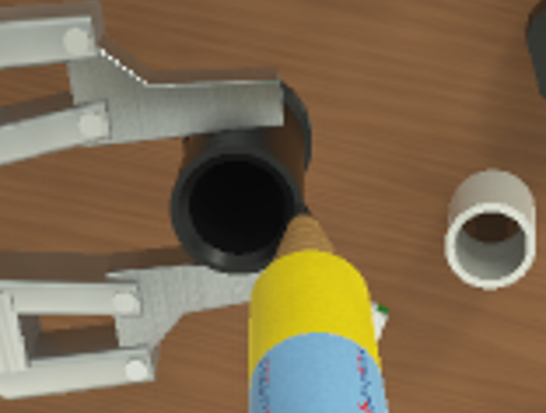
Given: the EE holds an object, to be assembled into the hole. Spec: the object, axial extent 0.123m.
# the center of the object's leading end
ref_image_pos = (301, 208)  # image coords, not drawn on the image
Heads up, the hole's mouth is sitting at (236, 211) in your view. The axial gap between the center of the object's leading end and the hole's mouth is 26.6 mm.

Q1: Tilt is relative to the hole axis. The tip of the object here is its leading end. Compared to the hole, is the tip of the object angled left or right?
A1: Left.

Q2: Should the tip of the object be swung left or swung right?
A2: It should be swung right.

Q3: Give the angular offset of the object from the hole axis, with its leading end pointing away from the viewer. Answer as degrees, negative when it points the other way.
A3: -5

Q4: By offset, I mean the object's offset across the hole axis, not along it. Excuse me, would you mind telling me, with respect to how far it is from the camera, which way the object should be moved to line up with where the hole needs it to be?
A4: Farther from the camera

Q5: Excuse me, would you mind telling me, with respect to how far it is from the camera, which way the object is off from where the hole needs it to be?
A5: Too near the camera
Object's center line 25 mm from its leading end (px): (307, 276)
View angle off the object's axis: 24°
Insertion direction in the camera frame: [0.01, -0.50, 0.87]
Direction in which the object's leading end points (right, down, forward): [-0.03, -0.58, 0.82]
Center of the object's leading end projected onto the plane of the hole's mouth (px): (303, 161)
